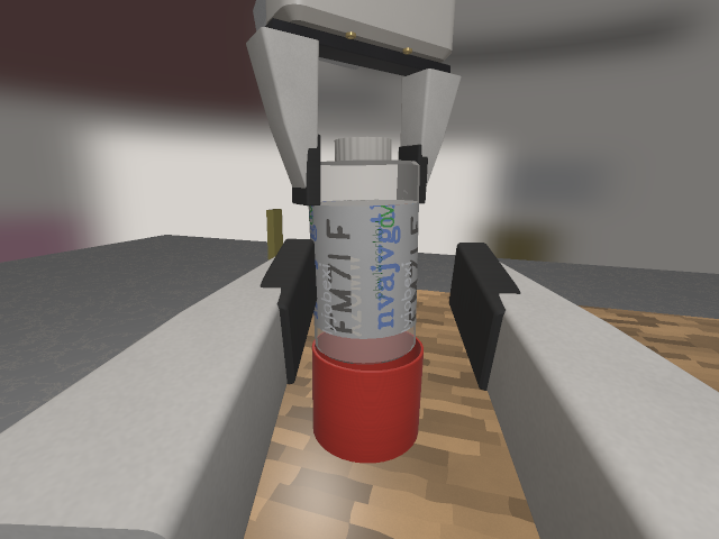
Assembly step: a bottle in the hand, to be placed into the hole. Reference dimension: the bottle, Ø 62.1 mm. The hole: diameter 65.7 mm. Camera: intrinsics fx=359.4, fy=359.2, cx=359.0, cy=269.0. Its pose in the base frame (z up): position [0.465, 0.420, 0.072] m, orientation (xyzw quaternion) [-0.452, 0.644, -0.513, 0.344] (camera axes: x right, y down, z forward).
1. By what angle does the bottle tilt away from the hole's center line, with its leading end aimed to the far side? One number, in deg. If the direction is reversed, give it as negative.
0

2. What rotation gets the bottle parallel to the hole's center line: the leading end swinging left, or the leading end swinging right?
Left

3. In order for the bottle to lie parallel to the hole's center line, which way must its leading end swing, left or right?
Left

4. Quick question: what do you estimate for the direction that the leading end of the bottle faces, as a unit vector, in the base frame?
[-0.01, -0.03, -1.00]

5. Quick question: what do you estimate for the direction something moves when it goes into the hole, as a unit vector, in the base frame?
[0.00, 0.00, -1.00]

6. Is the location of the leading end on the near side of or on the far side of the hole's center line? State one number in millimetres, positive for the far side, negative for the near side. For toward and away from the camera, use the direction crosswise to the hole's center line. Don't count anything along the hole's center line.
1

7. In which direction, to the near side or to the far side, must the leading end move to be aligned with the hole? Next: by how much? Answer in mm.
Near side, 1 mm

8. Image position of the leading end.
(365, 341)

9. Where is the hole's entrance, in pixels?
(367, 343)

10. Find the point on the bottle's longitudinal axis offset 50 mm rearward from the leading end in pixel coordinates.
(364, 263)

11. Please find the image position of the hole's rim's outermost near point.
(367, 370)

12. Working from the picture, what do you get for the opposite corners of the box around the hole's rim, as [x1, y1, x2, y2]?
[315, 323, 420, 370]

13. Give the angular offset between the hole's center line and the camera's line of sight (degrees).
65°

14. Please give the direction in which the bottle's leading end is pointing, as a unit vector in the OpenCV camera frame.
[0.01, 0.97, 0.24]

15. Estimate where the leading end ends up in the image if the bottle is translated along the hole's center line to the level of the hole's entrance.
(365, 343)
